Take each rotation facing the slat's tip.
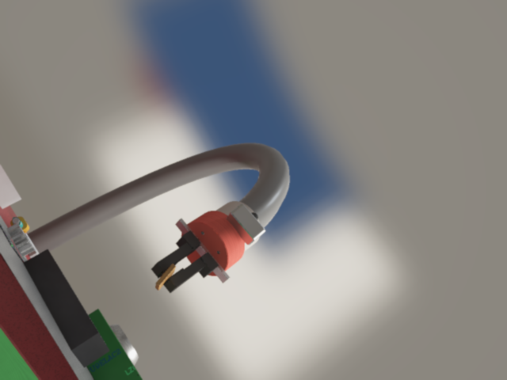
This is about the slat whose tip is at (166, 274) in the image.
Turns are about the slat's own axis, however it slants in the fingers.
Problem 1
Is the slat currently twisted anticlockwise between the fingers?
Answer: yes
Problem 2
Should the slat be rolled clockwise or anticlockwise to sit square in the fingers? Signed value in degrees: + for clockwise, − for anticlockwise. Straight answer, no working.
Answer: 11
